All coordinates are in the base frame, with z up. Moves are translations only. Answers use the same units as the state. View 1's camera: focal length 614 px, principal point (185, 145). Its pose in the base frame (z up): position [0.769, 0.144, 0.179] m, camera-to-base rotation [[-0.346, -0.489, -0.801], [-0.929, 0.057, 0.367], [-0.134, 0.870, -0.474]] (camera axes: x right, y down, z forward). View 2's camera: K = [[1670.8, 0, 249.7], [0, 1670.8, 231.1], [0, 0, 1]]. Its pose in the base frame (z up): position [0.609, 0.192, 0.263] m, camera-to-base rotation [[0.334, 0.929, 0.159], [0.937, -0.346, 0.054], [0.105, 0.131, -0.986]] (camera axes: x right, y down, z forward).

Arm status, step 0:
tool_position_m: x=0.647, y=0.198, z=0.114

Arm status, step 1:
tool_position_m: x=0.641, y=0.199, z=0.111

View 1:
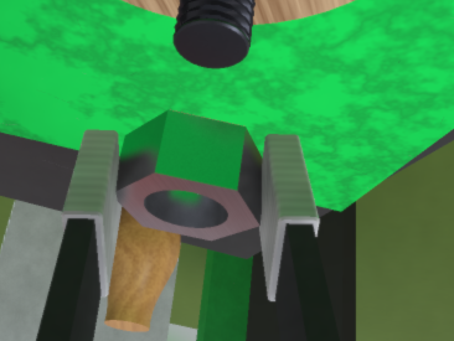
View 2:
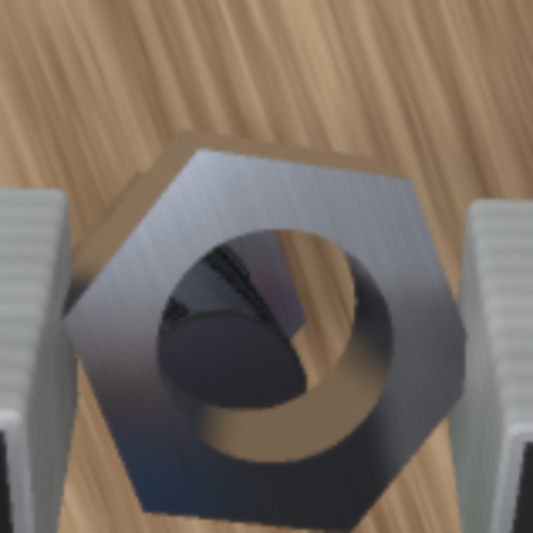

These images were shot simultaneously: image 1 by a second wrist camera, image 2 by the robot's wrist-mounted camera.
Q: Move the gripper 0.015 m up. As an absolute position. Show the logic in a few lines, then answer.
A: Now at x=0.641, y=0.199, z=0.111
Move by x=0.000, y=0.000, z=0.015
x: 0.641 + 0.000 = 0.641
y: 0.199 + 0.000 = 0.199
z: 0.111 + 0.015 = 0.126
=> x=0.641, y=0.199, z=0.126
